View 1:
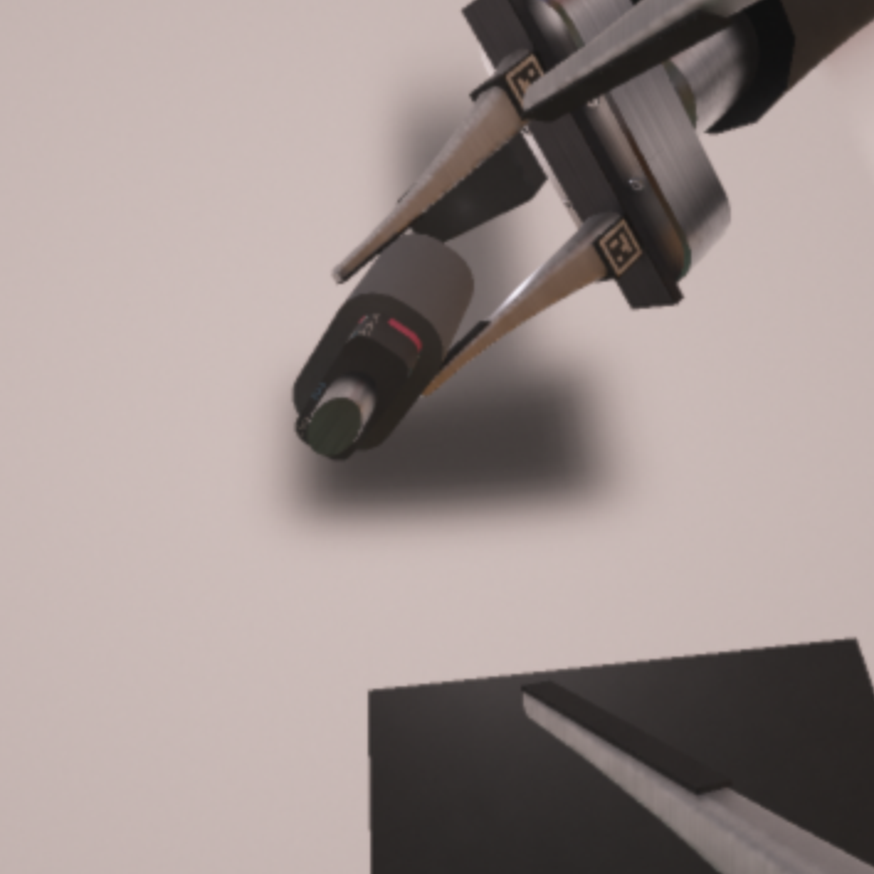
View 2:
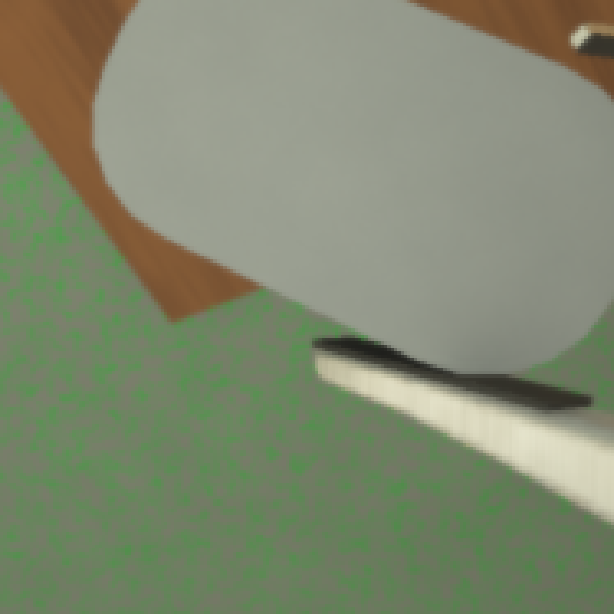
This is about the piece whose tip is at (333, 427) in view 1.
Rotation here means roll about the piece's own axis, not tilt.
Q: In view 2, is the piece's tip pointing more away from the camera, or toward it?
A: Away
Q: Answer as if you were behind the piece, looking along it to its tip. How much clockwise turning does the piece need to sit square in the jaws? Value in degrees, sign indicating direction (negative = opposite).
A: -25
